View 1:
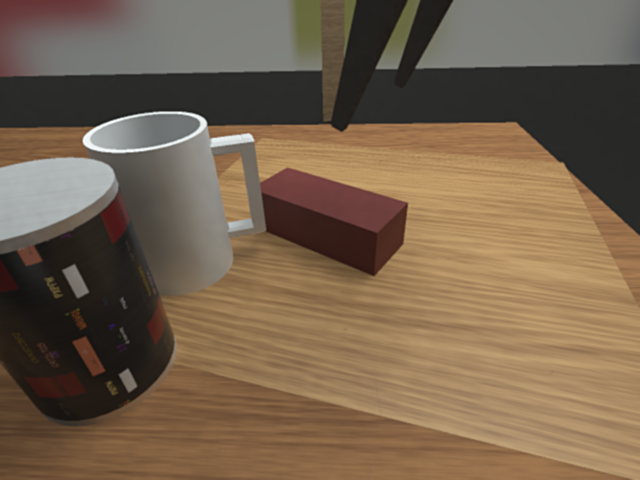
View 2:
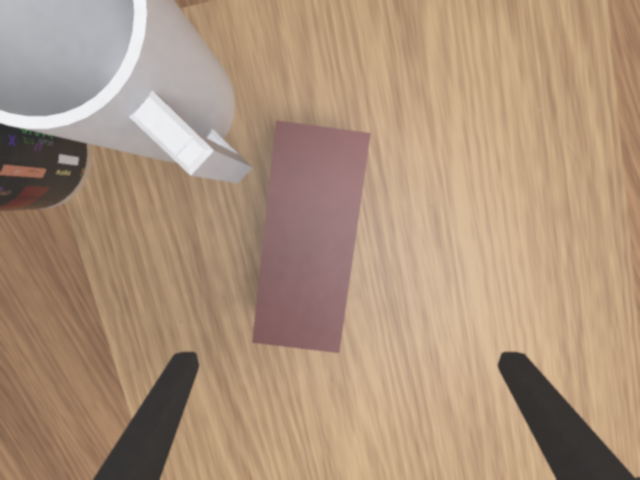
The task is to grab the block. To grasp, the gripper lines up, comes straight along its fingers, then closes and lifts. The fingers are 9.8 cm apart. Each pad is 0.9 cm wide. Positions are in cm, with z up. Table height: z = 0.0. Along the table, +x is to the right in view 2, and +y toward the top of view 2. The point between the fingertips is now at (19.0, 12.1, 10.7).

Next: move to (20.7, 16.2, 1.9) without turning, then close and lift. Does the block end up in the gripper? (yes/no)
no

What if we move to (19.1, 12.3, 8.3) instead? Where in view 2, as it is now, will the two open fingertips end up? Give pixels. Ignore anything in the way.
(221, 327) and (469, 327)

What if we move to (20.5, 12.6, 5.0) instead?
(268, 294) and (468, 294)
